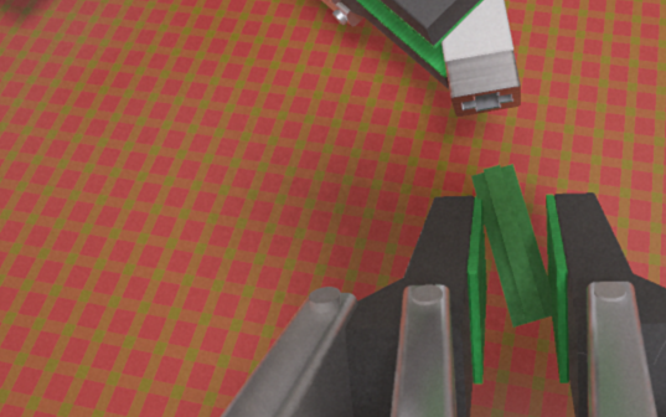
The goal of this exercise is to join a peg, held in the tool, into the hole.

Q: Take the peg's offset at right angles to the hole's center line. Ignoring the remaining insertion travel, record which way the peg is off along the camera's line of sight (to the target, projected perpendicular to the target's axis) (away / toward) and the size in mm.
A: Away, 3.1 mm
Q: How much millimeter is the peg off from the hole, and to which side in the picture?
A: 1.5 mm to the left
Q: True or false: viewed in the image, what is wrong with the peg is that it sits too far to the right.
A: False
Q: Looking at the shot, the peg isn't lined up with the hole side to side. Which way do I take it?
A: Right
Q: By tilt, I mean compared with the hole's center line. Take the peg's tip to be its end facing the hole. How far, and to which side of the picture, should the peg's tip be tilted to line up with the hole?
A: 6° to the right
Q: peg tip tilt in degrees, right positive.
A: -6
